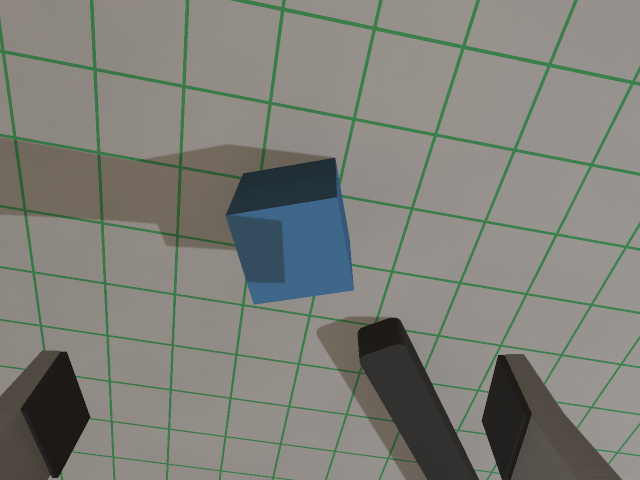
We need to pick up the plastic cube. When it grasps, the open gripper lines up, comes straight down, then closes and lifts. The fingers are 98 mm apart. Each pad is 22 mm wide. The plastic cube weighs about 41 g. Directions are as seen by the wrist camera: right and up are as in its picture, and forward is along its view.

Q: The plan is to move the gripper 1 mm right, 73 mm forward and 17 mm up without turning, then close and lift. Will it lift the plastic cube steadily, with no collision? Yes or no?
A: No

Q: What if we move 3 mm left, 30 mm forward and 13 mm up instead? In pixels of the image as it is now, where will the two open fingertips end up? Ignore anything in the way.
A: [118, 312] and [442, 314]

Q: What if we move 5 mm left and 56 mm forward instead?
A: [145, 337] and [418, 339]

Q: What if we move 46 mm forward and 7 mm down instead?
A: [149, 362] and [439, 365]

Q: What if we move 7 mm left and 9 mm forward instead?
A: [69, 374] and [449, 377]

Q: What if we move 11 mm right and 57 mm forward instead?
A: [189, 336] and [461, 338]
